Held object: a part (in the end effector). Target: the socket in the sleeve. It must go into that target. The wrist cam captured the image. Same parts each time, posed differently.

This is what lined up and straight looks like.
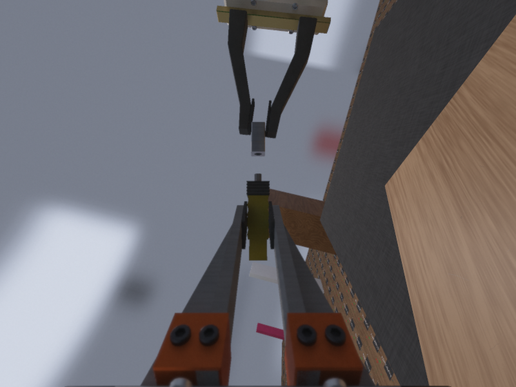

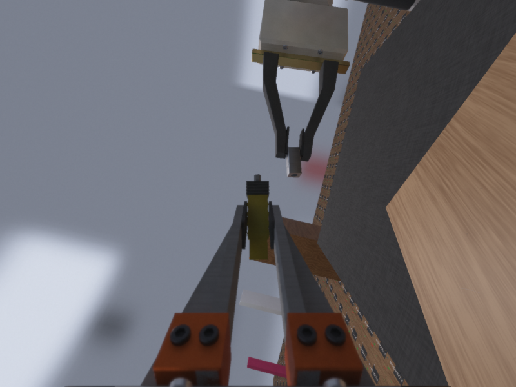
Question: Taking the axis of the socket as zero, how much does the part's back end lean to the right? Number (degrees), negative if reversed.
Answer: 0.0
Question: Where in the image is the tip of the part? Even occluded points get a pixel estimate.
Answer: (257, 175)
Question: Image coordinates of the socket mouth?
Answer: (294, 175)

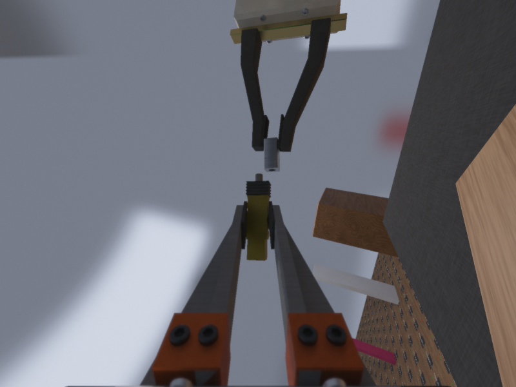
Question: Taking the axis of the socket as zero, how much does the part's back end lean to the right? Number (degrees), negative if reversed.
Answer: -1.3
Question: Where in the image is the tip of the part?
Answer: (259, 174)
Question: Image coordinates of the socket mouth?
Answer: (272, 170)

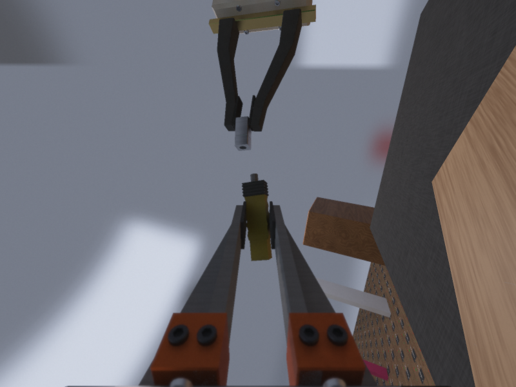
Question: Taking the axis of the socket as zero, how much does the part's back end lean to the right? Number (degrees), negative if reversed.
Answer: +6.2
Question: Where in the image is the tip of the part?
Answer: (254, 174)
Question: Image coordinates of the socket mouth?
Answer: (242, 147)

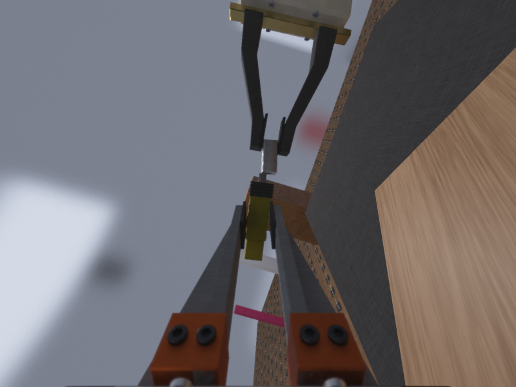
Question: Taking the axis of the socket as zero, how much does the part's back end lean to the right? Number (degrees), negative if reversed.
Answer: -4.8
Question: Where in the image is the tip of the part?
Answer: (263, 173)
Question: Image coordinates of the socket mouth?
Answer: (268, 173)

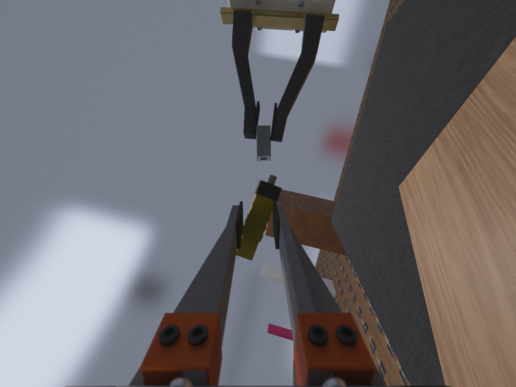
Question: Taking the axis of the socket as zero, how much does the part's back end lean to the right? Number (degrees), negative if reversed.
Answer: -21.1
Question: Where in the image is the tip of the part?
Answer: (273, 175)
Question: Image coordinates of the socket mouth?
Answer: (263, 158)

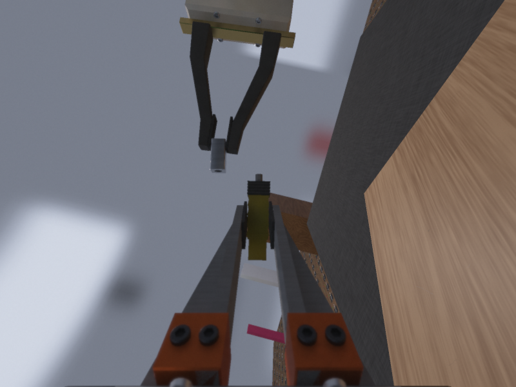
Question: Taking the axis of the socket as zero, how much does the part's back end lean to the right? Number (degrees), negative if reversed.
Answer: -1.4
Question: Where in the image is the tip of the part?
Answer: (259, 174)
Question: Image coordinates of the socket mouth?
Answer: (218, 171)

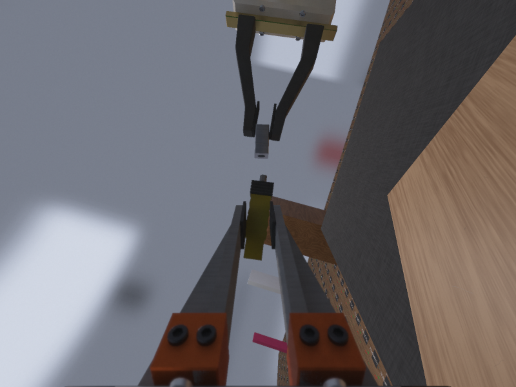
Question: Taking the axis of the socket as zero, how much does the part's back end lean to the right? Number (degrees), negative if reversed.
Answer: -5.3
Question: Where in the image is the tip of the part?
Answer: (263, 175)
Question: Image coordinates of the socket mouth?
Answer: (261, 156)
